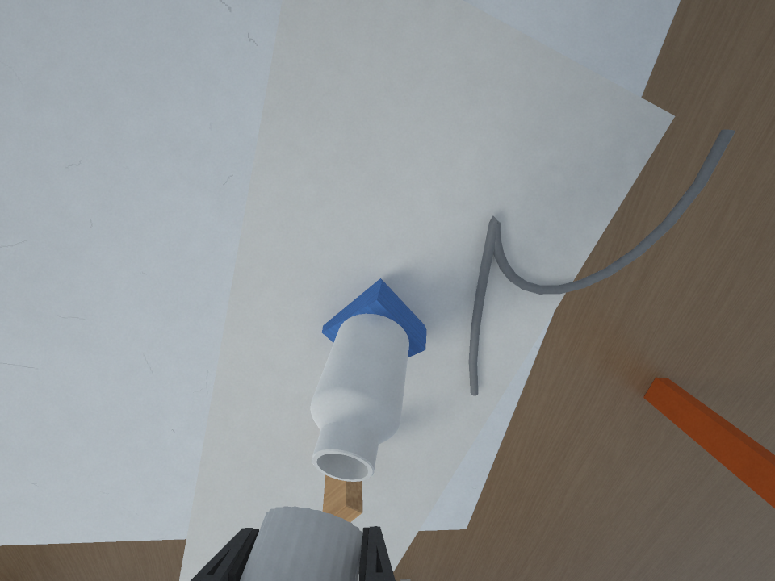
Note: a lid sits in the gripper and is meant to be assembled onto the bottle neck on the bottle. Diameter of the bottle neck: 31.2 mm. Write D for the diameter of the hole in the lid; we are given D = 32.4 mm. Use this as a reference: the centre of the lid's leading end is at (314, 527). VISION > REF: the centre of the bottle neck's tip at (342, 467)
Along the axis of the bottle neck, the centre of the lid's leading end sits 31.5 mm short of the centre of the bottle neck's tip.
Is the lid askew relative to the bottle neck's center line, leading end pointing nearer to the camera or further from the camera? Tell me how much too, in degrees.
0 degrees
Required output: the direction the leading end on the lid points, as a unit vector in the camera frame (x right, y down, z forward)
[0.14, -0.58, 0.80]
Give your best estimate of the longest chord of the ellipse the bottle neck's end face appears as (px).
61 px
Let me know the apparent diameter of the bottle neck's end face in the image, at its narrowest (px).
27 px
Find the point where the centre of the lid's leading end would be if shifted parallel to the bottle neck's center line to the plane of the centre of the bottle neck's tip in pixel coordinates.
(337, 442)
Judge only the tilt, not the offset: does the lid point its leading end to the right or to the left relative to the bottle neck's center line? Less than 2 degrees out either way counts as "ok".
ok
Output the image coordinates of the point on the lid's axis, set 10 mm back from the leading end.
(305, 563)
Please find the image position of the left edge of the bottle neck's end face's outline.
(312, 459)
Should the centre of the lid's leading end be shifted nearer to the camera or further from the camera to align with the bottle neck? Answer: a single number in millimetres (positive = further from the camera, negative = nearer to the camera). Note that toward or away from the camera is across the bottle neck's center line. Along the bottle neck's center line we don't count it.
22.3
